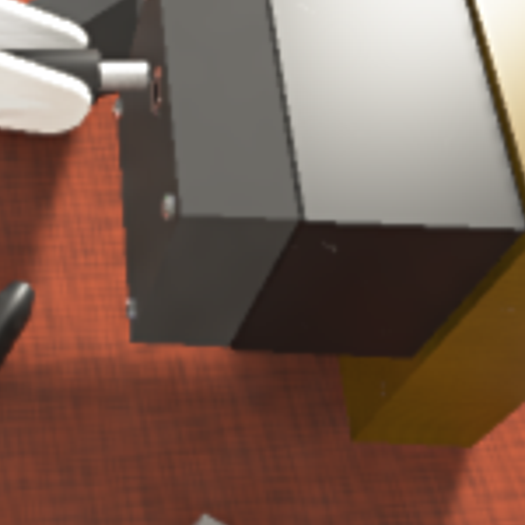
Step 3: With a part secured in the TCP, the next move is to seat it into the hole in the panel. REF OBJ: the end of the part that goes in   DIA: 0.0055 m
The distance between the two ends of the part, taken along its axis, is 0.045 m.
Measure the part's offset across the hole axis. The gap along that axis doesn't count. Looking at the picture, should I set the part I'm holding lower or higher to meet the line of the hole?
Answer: lower
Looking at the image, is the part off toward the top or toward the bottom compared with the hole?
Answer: It's off toward the top of the image.
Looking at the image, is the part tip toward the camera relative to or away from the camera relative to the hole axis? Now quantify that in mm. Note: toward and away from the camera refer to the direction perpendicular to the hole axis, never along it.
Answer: Hard to tell from this view: somewhere between 9.0 mm toward and 7.0 mm away. I'd look again from closer, or from another side.
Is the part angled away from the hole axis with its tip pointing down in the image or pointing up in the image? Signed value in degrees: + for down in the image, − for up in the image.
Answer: -2.4
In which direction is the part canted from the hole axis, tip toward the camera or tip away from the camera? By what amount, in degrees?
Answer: Can't tell exactly from this view: probably between 15.0 degrees toward and 16.0 degrees away. A closer look or another angle would help.
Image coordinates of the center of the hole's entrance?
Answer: [156, 90]
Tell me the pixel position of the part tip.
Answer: [147, 76]
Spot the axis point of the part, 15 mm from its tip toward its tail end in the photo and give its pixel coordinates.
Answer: [75, 77]
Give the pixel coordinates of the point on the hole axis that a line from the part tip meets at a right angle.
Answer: [145, 90]
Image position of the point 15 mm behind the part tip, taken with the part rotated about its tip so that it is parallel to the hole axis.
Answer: [75, 74]
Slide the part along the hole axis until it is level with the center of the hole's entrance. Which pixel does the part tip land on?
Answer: [159, 76]
